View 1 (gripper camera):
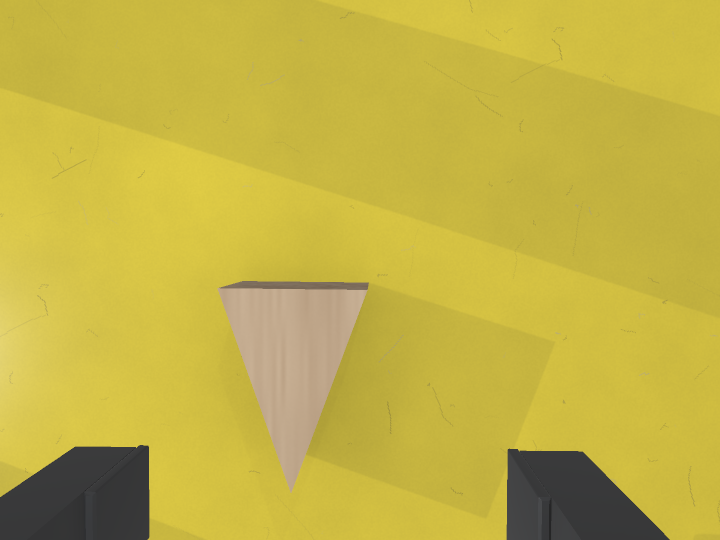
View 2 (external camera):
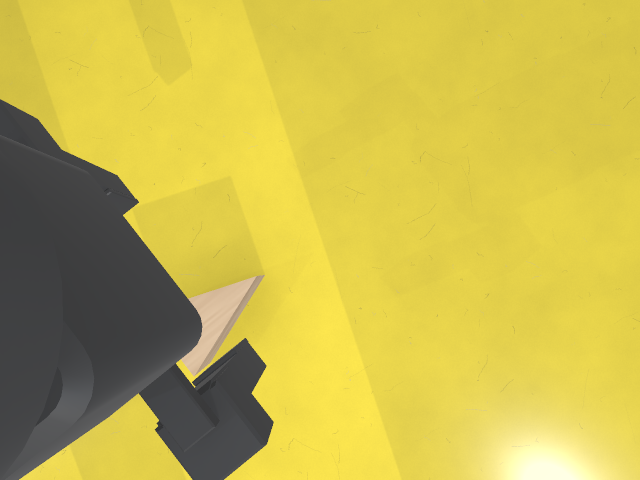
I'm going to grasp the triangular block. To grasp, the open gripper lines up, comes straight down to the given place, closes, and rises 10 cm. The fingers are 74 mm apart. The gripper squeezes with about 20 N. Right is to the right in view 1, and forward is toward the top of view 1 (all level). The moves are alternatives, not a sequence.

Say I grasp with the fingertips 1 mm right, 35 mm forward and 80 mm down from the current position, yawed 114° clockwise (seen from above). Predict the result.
A finger hits the triangular block on the way in.

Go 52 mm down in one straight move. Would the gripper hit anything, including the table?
No

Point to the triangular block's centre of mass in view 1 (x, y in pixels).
(299, 347)

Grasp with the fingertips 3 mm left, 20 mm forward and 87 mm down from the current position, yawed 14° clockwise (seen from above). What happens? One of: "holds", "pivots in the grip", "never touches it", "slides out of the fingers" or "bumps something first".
holds

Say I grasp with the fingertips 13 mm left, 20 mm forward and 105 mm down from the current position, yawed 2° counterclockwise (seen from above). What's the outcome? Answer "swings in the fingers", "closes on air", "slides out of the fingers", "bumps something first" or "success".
bumps something first
